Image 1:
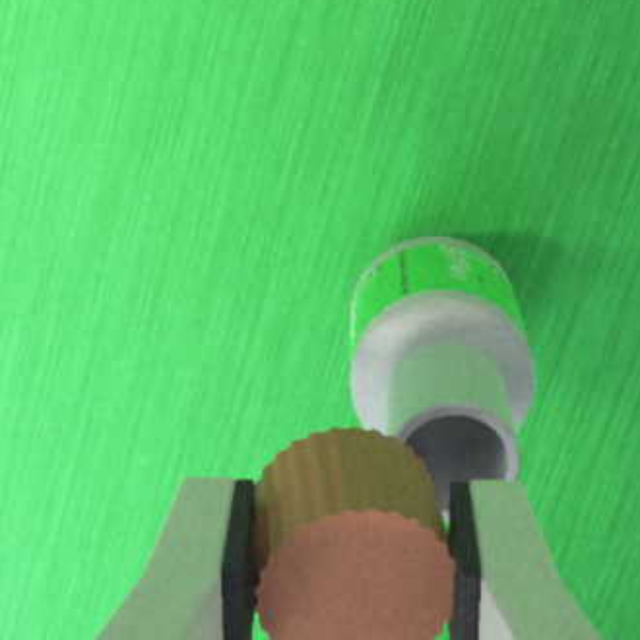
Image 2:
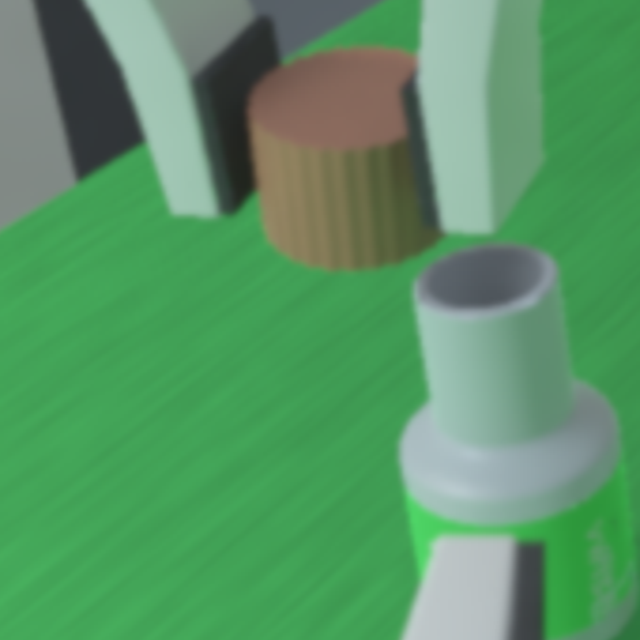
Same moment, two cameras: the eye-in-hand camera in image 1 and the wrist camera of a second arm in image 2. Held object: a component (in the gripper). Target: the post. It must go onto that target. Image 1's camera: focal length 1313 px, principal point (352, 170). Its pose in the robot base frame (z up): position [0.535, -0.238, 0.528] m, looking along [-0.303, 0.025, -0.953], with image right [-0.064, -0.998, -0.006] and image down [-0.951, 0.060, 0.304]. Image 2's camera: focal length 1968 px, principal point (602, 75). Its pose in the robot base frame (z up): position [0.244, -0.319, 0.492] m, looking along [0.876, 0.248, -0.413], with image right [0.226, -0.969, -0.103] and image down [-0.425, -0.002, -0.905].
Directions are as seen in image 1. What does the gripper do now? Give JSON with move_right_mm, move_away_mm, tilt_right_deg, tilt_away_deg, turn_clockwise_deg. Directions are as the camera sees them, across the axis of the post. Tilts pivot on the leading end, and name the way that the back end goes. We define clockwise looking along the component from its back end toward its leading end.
{"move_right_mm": 14.9, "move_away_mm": -0.3, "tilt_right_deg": -6, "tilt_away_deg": -5, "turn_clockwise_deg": 0}
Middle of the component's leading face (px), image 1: (342, 506)
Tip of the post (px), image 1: (453, 463)
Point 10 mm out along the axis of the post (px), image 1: (458, 504)
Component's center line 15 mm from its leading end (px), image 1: (355, 583)
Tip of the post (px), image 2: (485, 277)
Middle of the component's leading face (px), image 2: (361, 214)
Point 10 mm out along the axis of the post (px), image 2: (475, 206)
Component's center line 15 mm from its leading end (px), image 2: (351, 110)
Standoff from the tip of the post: 8.8 mm
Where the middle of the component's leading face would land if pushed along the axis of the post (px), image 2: (372, 275)
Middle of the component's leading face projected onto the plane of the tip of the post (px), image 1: (343, 470)
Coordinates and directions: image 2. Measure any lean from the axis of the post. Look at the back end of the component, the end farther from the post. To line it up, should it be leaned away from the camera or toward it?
Away
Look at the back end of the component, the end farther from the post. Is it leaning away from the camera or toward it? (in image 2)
Toward it
